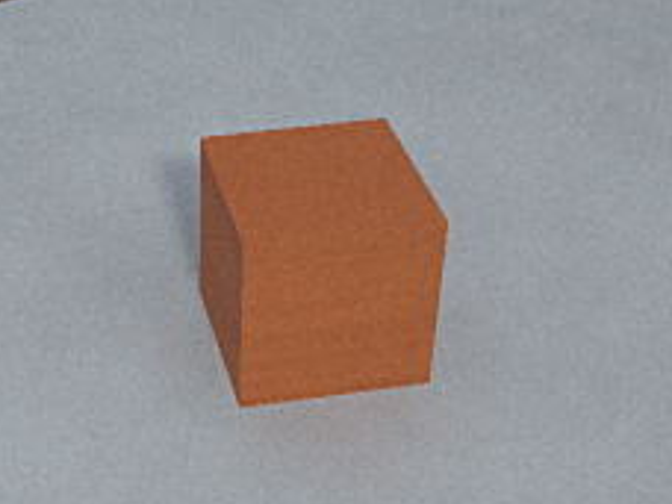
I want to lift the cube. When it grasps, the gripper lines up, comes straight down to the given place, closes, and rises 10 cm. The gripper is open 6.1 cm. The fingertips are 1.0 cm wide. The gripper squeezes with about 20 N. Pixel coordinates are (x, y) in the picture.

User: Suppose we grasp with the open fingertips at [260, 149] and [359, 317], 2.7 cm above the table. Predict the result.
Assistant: It's held firmly, and lifts cleanly.
